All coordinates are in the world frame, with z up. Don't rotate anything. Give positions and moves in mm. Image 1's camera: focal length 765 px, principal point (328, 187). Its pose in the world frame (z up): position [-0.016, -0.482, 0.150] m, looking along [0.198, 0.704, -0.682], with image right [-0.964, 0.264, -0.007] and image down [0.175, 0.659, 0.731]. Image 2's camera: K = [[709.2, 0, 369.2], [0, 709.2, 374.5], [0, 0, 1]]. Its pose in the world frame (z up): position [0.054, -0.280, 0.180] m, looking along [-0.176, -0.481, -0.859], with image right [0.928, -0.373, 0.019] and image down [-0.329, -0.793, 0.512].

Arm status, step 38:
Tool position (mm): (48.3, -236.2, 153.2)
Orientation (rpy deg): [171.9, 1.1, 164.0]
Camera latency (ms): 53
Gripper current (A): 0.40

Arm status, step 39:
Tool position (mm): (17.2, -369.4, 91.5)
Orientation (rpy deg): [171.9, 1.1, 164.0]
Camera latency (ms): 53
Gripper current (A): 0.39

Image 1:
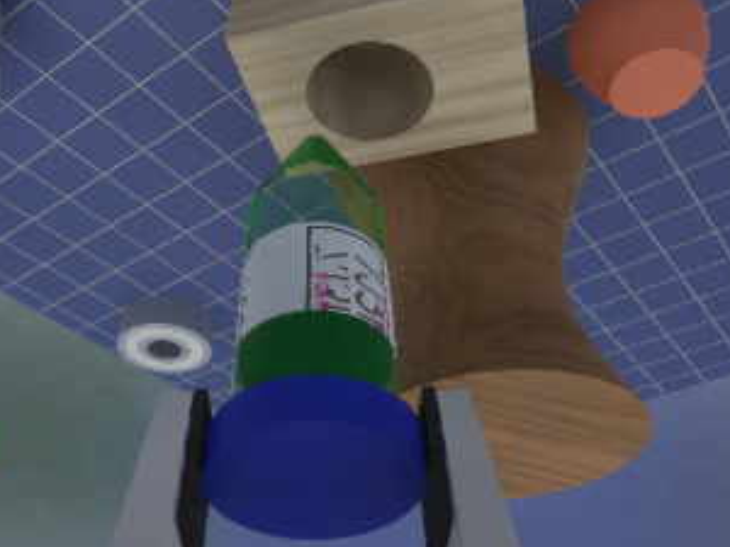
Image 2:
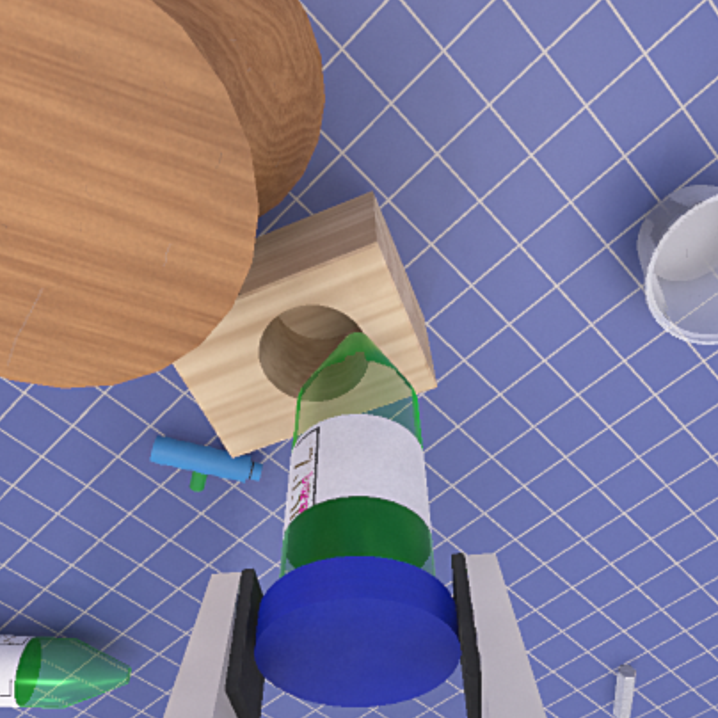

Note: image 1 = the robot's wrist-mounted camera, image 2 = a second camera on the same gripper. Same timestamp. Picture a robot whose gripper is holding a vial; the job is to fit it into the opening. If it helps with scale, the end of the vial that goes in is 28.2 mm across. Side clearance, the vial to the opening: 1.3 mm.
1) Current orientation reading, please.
[171.9, 1.1, 164.0]
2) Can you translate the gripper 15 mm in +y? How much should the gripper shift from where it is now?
(0.0, 15.0, 0.0)
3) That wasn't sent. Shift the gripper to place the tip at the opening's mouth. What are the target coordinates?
(2.6, -373.4, 81.2)
